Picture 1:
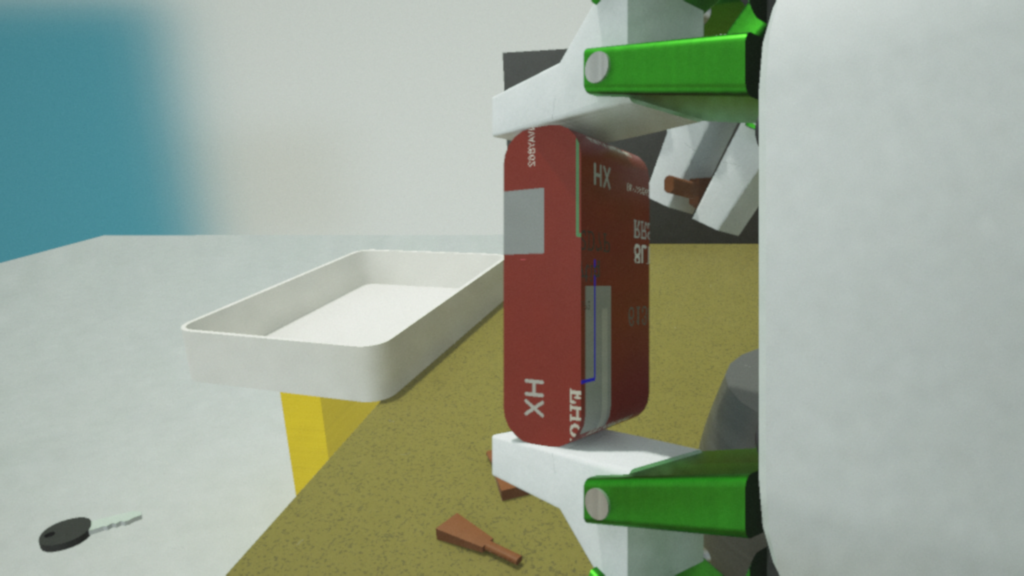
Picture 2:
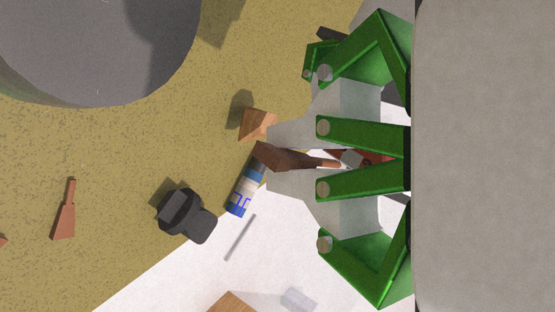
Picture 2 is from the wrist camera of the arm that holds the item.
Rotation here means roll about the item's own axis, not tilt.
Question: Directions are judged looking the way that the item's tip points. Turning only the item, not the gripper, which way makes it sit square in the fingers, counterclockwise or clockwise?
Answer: counterclockwise

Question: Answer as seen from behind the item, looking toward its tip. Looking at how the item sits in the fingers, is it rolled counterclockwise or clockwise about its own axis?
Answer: clockwise

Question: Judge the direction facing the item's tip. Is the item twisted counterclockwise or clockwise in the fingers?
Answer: counterclockwise

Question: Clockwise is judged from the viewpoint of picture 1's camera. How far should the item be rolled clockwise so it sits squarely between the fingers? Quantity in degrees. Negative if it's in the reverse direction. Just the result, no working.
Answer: 27
